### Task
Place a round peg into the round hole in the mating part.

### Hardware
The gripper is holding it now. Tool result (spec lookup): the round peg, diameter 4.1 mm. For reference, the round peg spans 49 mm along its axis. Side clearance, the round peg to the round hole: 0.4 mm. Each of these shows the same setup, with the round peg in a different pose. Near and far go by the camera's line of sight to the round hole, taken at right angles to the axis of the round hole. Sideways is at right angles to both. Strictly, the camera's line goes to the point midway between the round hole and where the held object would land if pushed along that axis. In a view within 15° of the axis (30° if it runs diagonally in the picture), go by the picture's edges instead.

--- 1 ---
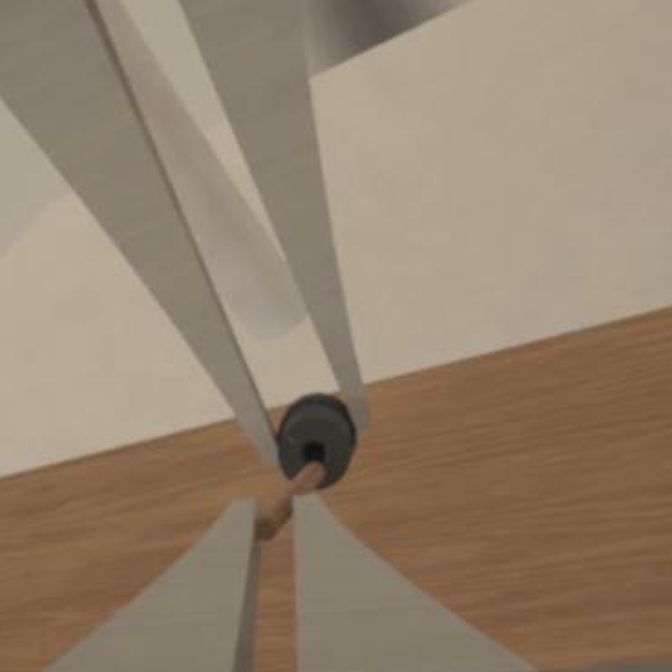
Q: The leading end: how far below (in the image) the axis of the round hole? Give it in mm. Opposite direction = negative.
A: 3.5

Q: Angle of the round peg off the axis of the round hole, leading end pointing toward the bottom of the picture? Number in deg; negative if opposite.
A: 0
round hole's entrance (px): (314, 453)
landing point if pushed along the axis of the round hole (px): (315, 471)
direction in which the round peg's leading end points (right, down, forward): [0.18, -0.07, 0.98]

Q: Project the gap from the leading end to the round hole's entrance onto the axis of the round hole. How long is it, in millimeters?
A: Hard to tell when looking along the axis: about 0 to 18 mm. A side view would settle it.

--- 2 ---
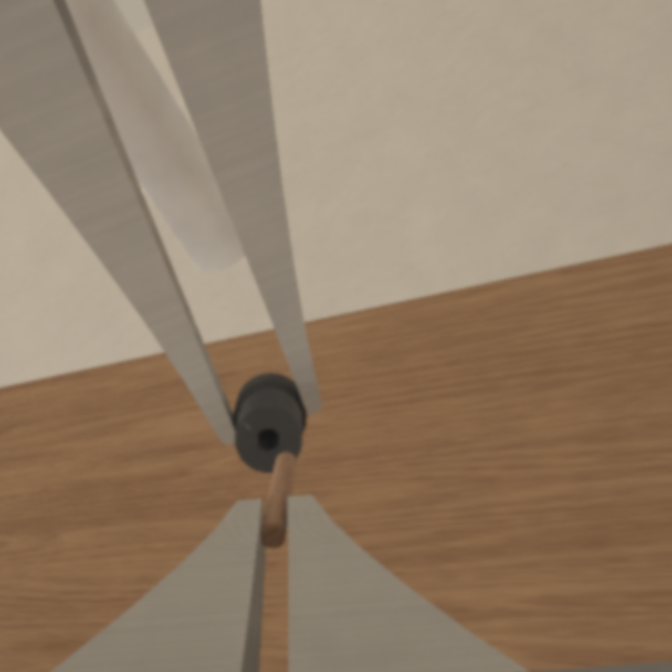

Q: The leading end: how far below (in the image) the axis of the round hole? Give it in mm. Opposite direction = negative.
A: -0.1

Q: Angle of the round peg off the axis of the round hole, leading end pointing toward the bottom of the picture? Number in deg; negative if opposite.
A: 1
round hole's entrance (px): (268, 440)
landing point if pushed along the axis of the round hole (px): (286, 439)
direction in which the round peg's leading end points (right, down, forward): [0.04, -0.13, 0.99]

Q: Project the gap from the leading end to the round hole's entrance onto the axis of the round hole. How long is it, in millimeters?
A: Hard to tell when looking along the axis: about 14 to 37 mm. A side view would settle it.

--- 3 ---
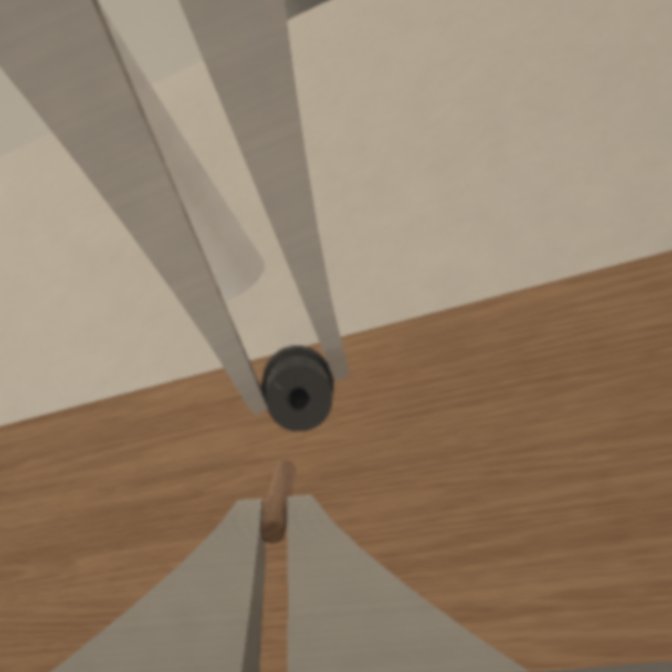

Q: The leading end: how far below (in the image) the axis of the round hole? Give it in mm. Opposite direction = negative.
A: 11.1

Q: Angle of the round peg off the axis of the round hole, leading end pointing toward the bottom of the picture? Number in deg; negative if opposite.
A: 1
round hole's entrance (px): (299, 399)
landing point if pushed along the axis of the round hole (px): (285, 448)
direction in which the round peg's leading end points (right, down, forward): [0.04, -0.09, 1.00]

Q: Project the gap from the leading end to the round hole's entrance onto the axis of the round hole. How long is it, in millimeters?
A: Hard to tell when looking along the axis: about 18 to 41 mm. A side view would settle it.

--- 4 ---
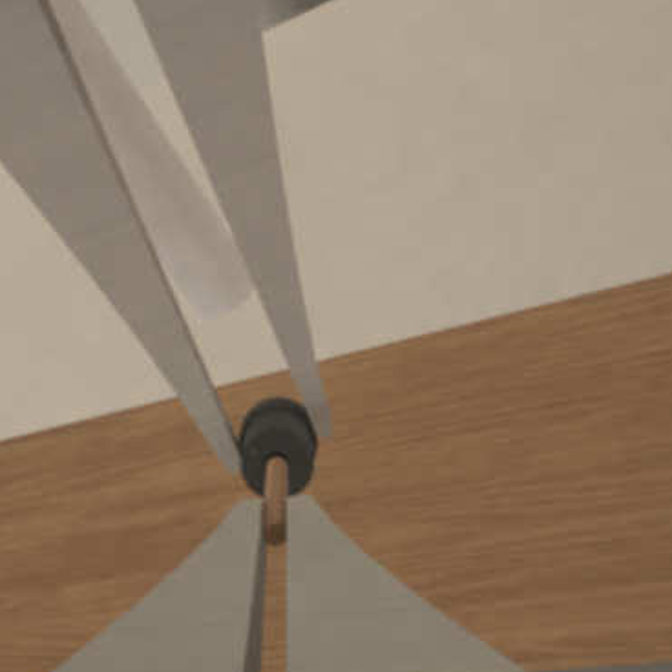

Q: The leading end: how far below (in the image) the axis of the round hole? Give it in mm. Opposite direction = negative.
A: 0.0

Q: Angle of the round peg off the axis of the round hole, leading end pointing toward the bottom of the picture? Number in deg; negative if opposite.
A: 0
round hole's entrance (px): (277, 464)
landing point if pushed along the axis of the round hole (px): (277, 464)
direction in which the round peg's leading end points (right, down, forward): [-0.01, -0.10, 0.99]

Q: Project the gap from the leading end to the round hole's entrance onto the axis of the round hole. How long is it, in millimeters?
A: Hard to tell when looking along the axis: about 0 to 19 mm. A side view would settle it.

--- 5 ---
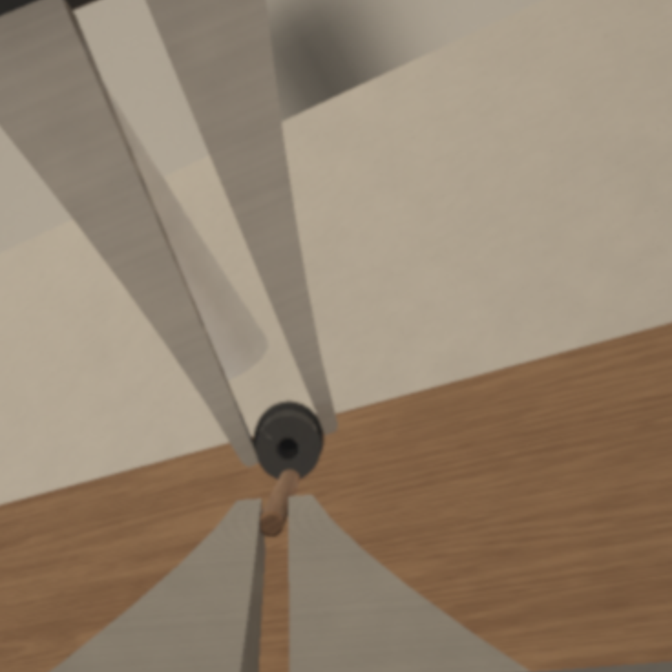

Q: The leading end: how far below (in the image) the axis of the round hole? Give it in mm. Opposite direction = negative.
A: 3.3

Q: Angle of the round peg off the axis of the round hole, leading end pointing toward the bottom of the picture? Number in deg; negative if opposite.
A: 0
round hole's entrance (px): (288, 448)
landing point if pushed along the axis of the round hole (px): (290, 463)
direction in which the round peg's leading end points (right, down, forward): [0.06, -0.02, 1.00]

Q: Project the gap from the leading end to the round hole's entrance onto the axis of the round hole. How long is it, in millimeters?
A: Hard to tell when looking along the axis: about 23 to 47 mm. A side view would settle it.

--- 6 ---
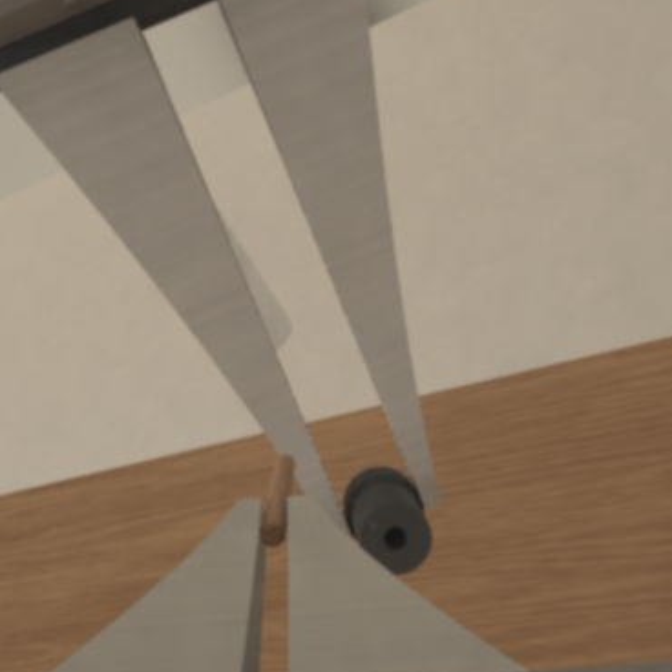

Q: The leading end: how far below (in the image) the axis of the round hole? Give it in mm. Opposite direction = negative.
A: -15.9

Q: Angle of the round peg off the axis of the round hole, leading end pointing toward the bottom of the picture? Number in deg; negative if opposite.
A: -3
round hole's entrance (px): (395, 539)
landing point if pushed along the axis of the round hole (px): (285, 462)
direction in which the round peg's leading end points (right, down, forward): [0.04, -0.12, 0.99]
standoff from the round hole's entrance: 1.9 mm

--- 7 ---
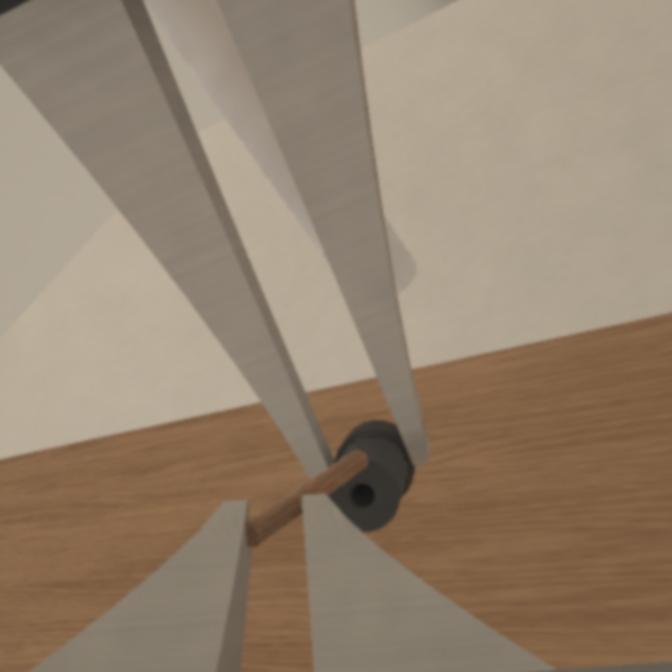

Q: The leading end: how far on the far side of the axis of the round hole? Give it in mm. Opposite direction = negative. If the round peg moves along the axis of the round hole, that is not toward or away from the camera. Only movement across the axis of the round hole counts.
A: -6.7

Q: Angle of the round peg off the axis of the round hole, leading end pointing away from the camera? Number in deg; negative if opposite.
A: -7
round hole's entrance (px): (362, 496)
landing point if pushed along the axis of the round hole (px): (359, 458)
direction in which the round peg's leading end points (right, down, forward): [0.41, -0.15, 0.90]
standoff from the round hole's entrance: 0.5 mm

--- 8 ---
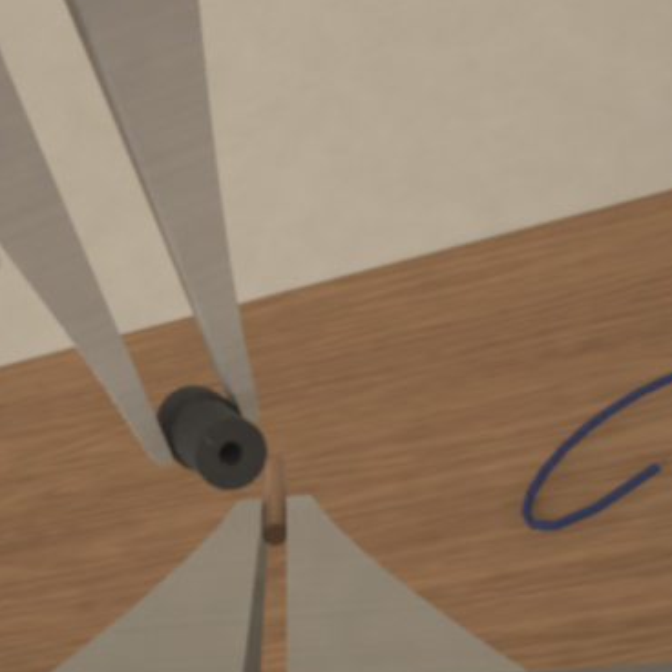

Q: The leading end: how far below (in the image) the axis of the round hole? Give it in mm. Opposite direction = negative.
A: 2.5

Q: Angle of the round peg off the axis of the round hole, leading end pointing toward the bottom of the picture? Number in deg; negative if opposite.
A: 1
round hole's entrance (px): (231, 454)
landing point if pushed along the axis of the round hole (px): (272, 463)
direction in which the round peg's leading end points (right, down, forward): [-0.01, -0.10, 0.99]
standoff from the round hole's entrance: 2.8 mm
